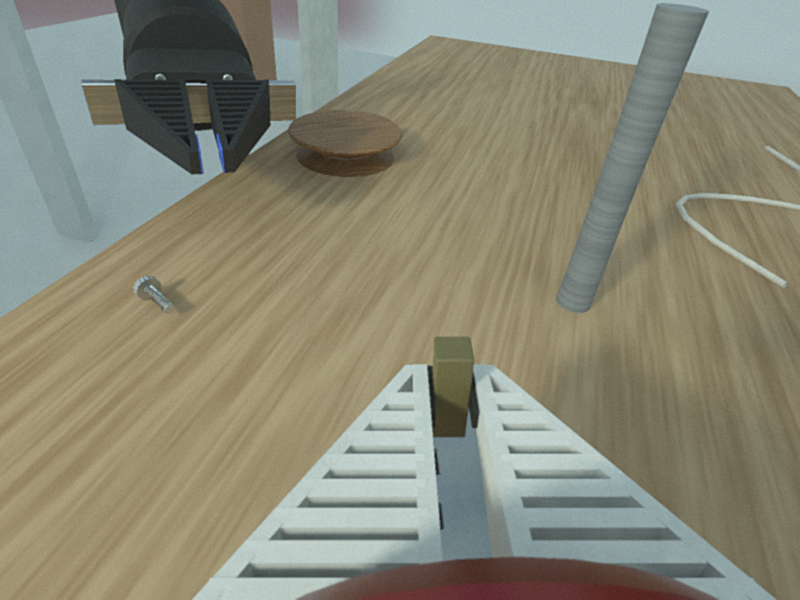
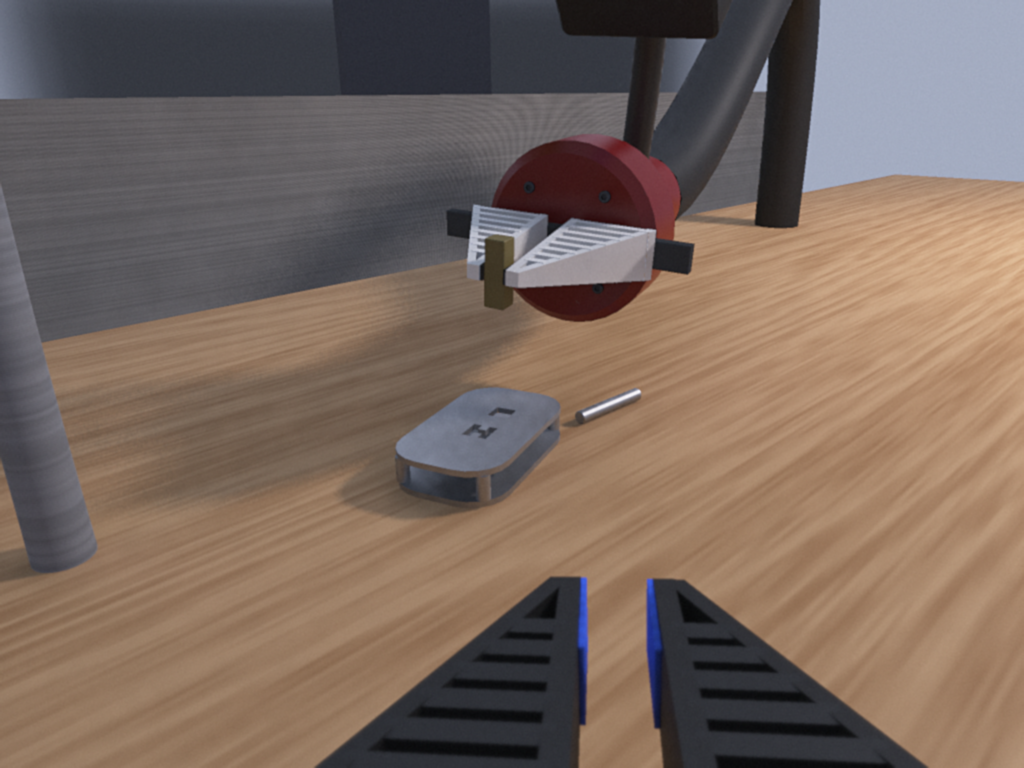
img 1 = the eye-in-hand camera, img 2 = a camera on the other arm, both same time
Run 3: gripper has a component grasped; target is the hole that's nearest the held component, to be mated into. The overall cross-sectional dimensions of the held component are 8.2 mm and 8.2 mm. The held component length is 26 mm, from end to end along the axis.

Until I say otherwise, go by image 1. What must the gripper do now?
Swing the component's top 5° to the right and 2° nearer to the camera, pivoting on its tip. Twist it 3° anticlockwise, as seen from its top. Move the component 0.8 mm nearer to the camera. Then guide it straight in.
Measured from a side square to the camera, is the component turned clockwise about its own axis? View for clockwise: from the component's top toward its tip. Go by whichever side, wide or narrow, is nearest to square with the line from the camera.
No
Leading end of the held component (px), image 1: (447, 424)
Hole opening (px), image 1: (429, 516)
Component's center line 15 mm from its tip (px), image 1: (450, 381)
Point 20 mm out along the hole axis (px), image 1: (436, 479)
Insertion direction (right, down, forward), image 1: [-0.07, 0.78, 0.63]
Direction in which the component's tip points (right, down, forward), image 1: [0.00, 0.81, 0.58]
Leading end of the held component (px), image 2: (498, 305)
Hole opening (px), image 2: (502, 412)
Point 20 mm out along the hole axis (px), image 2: (501, 364)
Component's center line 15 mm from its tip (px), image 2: (499, 266)
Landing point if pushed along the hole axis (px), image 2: (501, 413)
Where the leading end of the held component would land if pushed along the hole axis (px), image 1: (429, 513)
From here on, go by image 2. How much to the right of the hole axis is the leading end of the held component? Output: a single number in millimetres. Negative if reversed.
-0.4
